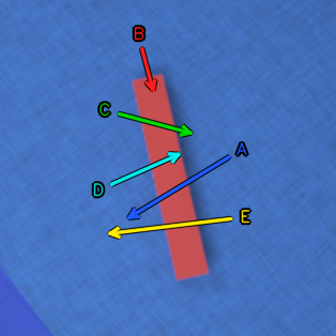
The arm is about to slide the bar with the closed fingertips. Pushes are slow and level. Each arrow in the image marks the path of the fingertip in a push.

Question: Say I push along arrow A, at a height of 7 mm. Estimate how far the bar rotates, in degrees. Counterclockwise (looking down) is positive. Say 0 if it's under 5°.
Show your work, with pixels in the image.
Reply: The push goes from [229, 157] to [129, 217].
In the image, it goes mostly left.
The center of mass is at [169, 175].
The push's line passes below the center of mass.
Pushing left, below the center of mass, turns it clockwise.
Answer: -32
